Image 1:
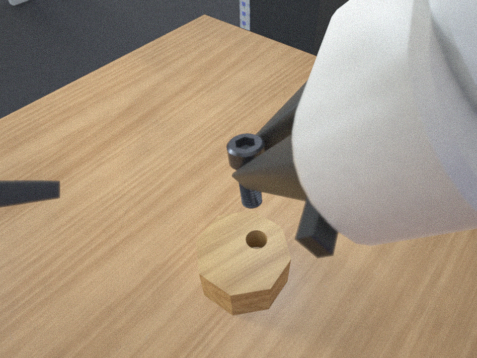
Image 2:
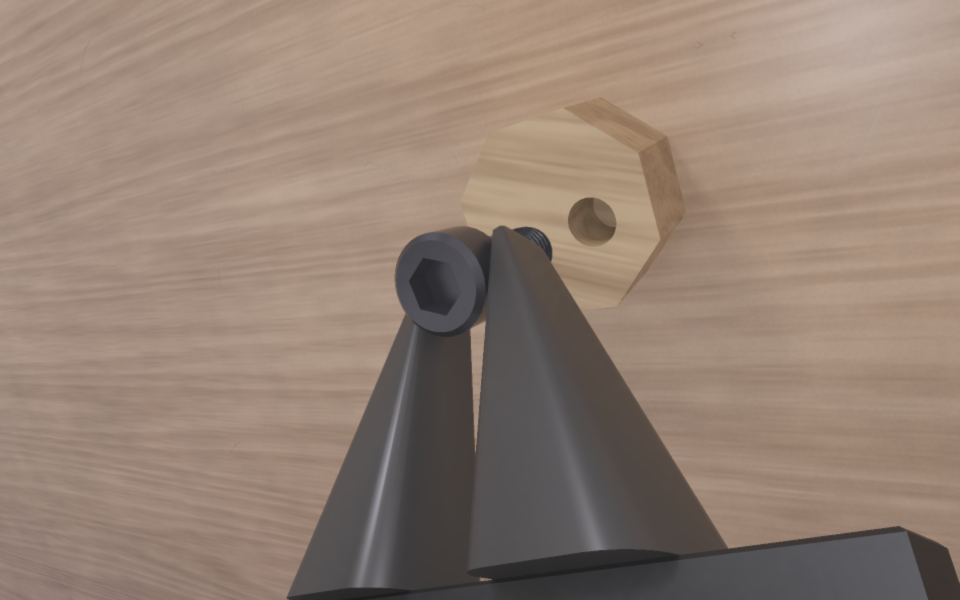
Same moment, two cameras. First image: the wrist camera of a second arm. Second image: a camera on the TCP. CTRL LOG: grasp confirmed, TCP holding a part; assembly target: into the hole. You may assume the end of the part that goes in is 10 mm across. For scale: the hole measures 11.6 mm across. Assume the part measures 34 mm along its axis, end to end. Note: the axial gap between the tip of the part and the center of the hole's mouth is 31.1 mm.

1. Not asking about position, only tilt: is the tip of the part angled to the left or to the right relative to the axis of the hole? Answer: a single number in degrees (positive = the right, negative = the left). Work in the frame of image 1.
5
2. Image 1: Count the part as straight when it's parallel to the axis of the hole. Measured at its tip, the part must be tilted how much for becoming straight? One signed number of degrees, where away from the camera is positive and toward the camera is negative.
+7°
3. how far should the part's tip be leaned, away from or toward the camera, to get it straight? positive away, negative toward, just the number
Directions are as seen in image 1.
+7°
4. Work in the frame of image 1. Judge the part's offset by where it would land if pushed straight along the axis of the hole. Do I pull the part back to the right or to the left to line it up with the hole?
right
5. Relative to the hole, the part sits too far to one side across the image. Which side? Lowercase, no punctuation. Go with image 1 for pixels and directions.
left
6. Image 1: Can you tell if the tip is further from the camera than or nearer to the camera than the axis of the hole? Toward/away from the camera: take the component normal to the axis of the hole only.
Further
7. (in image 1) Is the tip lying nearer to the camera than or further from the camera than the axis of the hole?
Further
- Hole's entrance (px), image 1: (256, 239)
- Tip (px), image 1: (251, 201)
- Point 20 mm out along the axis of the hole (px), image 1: (256, 217)
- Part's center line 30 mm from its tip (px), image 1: (245, 149)
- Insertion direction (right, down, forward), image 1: [0.03, 0.66, 0.75]
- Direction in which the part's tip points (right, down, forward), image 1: [0.11, 0.75, 0.66]
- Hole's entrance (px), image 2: (591, 222)
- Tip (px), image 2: (529, 251)
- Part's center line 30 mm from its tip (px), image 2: (447, 282)
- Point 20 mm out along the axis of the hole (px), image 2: (558, 247)
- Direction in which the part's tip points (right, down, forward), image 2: [0.47, -0.21, 0.86]
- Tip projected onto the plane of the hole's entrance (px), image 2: (586, 212)
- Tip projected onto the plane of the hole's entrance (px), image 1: (252, 237)
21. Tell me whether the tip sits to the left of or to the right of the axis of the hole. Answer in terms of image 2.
Left
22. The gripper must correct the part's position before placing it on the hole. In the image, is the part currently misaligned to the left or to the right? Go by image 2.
To the left
